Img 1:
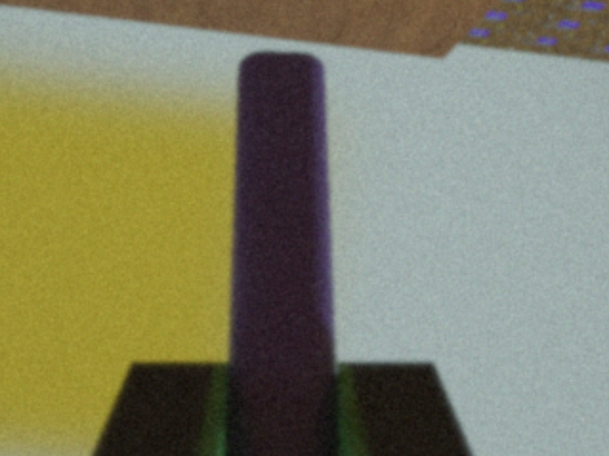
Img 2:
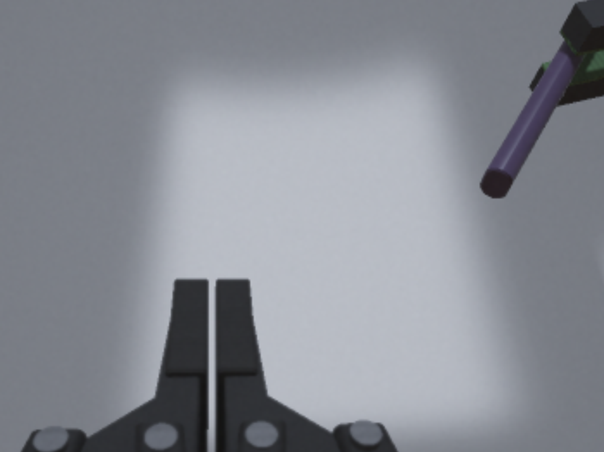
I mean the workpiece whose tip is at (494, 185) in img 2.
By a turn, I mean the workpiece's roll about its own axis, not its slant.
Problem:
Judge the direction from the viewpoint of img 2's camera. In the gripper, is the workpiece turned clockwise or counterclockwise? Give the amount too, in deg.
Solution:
counterclockwise, 3 degrees
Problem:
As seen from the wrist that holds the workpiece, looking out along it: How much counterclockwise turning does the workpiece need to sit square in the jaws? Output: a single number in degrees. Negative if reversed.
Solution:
3
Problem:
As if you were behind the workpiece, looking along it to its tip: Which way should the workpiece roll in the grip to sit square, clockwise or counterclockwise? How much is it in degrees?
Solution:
counterclockwise, 3 degrees
